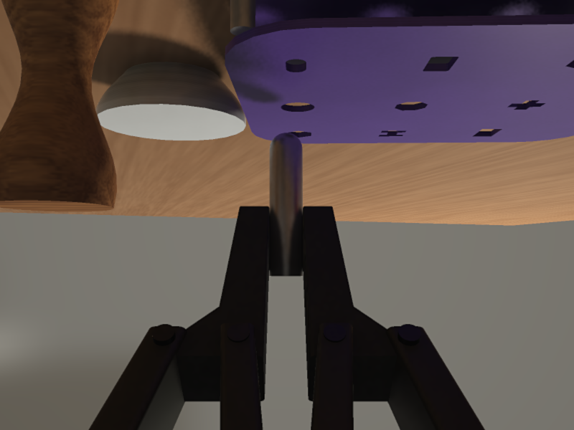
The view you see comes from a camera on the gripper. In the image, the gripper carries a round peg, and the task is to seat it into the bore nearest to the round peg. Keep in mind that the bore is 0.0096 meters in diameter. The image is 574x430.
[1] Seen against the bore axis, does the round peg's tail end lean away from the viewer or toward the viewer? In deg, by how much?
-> 0°
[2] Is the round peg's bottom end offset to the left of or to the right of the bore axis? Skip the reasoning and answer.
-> left
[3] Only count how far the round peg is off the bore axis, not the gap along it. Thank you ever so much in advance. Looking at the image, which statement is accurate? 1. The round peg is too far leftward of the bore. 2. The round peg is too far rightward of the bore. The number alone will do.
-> 1
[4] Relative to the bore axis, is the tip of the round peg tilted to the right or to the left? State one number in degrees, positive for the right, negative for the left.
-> 0
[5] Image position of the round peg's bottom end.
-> (286, 133)
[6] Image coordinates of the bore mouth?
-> (297, 107)
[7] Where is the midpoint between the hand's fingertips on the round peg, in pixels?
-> (286, 227)
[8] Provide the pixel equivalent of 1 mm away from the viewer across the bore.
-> 1.0
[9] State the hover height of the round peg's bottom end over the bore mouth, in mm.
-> 7.4 mm
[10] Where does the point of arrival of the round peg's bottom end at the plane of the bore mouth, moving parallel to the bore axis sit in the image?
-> (286, 107)
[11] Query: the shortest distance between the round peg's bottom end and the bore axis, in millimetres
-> 3.3 mm
